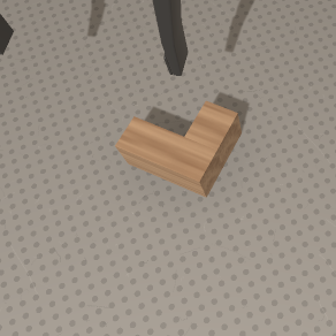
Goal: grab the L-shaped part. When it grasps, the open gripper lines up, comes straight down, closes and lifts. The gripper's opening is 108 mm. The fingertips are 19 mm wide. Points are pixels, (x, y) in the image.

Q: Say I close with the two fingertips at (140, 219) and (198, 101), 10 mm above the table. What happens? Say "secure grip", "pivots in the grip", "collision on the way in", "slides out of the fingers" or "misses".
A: secure grip
